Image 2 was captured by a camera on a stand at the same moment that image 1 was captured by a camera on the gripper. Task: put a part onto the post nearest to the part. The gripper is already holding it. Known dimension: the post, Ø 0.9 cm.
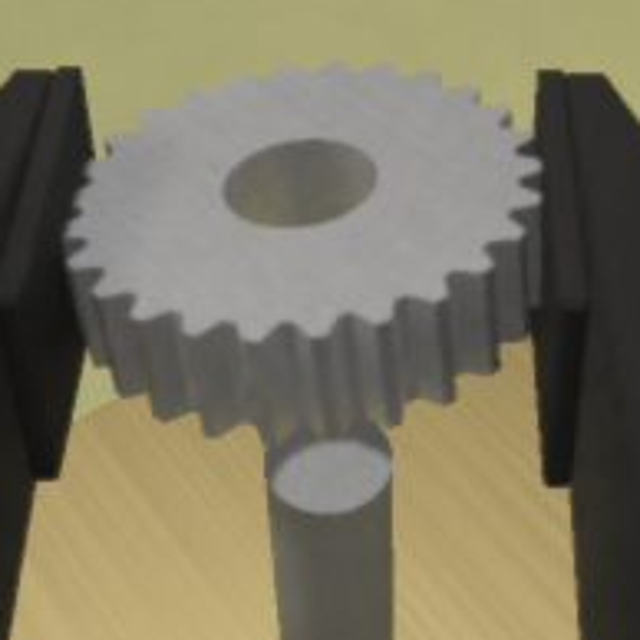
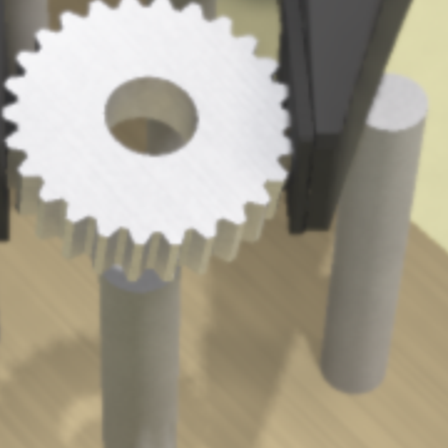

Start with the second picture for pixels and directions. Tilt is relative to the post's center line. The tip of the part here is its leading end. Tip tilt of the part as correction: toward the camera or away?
As correction, the tip should be tilted 9° toward the camera.

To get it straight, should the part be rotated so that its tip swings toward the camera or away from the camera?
Toward the camera

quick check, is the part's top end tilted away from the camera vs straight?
no

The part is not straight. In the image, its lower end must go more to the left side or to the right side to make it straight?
right
